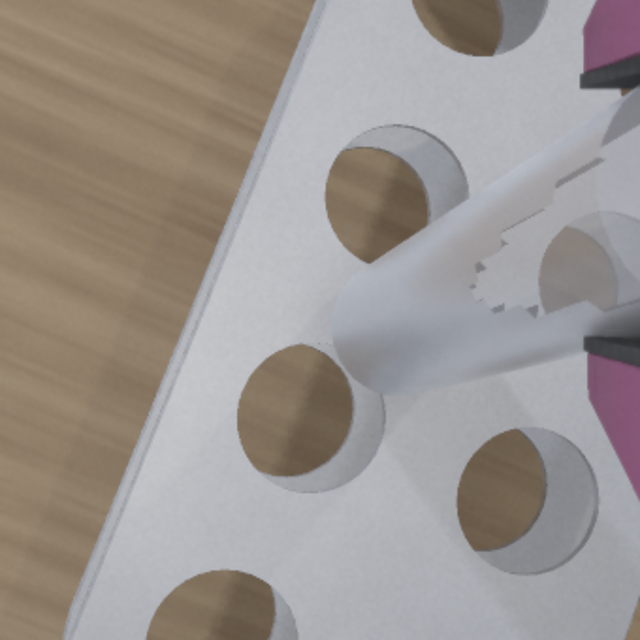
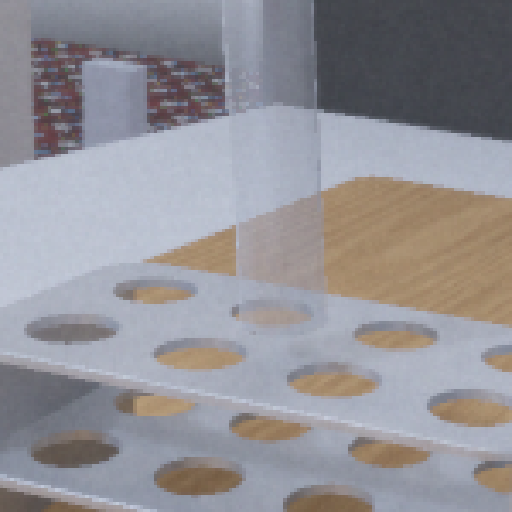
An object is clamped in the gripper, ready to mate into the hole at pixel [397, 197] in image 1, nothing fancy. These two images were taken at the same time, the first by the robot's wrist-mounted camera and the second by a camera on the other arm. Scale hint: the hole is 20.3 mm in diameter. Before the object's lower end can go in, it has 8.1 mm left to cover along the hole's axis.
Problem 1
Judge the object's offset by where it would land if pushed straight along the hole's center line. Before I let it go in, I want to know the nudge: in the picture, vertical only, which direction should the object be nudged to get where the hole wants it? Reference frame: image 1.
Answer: Up
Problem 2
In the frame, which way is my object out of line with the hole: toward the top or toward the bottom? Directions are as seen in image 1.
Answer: bottom
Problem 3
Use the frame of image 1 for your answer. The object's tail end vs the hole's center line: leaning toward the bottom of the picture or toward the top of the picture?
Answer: up
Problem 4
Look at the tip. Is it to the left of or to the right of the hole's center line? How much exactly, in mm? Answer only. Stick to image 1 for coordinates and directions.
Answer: left, 1 mm
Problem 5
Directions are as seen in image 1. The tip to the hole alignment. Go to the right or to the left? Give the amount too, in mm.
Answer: right, 1 mm
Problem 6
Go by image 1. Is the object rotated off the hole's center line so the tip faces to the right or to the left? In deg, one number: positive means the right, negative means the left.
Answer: -1
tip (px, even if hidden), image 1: (398, 327)
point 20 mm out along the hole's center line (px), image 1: (423, 185)
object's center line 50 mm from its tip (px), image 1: (487, 288)
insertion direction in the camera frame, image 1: [-0.20, 0.09, 0.97]
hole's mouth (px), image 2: (200, 353)
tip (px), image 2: (284, 324)
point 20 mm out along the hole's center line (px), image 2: (201, 266)
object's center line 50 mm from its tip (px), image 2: (272, 98)
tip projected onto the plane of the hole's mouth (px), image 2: (283, 359)
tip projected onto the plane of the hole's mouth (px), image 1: (388, 328)
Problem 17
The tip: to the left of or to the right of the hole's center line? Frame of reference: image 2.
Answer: right
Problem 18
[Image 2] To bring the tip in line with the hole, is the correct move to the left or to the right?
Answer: left
